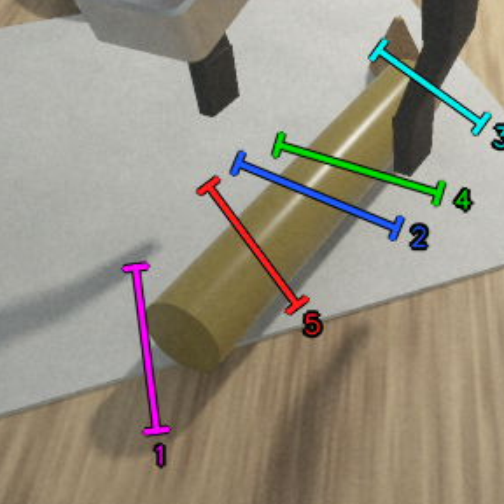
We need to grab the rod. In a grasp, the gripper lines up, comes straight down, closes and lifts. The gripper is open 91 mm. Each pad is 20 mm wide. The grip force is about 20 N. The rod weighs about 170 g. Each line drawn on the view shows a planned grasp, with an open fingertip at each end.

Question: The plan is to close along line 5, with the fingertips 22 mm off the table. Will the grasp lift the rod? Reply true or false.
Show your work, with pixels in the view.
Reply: Open fingertips: (208, 185) and (297, 305)
Way in: clear.
The fingers overlap it by 13 mm from their tips.
They meet a corner or a slope.
That's too steep for friction to hold.
Answer: false
